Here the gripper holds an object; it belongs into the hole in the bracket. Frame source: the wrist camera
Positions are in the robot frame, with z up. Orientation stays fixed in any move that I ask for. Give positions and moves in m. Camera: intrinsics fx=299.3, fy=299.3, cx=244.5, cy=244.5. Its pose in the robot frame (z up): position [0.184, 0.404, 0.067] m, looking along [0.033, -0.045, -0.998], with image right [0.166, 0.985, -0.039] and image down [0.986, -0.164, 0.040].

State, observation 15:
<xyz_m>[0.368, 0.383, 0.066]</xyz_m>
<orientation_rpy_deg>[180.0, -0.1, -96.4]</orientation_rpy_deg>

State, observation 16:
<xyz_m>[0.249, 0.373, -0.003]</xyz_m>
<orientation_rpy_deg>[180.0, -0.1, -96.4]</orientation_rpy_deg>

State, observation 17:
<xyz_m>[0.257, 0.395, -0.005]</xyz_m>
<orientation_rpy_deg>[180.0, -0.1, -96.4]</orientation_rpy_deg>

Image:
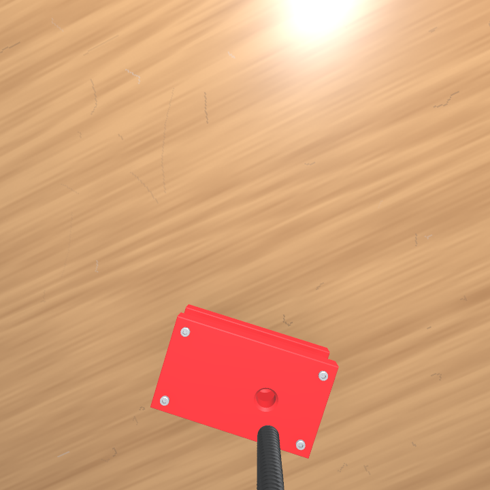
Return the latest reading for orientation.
[180.0, -0.1, -96.4]

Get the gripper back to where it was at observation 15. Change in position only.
[0.111, -0.012, 0.071]

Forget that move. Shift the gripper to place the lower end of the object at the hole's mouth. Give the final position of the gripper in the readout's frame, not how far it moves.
[0.257, 0.395, -0.028]
